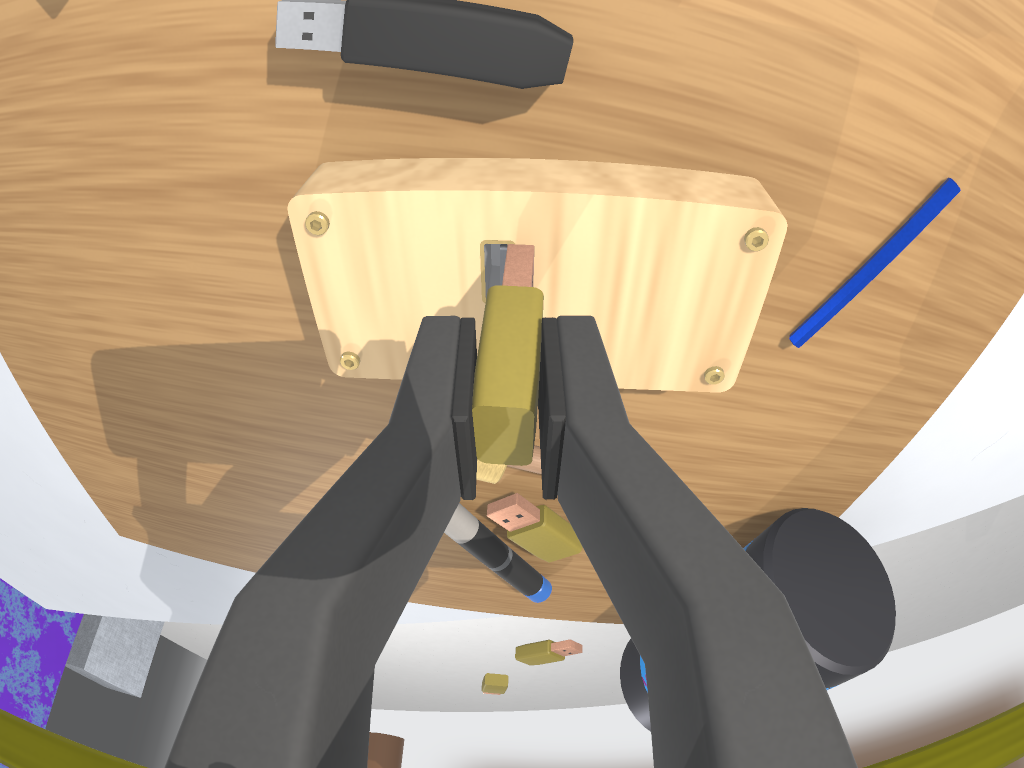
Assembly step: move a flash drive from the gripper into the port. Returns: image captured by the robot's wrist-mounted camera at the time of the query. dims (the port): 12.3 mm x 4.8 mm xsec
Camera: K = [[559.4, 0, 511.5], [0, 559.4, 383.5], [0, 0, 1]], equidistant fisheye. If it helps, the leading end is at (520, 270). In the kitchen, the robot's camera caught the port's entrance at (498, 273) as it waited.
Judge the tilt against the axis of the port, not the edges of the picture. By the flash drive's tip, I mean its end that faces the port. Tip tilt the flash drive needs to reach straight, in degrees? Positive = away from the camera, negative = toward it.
+8°
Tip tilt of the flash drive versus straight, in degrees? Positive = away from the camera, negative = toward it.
-8°
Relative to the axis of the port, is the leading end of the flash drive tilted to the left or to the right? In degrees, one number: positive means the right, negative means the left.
1
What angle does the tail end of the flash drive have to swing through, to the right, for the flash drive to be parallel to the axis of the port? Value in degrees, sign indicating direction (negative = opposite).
1
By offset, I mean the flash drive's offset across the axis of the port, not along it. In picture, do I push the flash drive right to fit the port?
No
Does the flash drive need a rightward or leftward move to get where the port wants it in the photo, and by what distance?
Leftward, 3.9 mm
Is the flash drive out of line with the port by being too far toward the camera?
Yes
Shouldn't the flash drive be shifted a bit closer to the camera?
No
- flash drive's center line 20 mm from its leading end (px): (511, 358)
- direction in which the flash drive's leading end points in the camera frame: [0.08, -0.80, 0.60]
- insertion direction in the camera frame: [0.06, -0.71, 0.71]
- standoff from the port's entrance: 1.0 mm
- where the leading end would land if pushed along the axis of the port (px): (521, 267)
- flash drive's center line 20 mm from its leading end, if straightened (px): (515, 346)
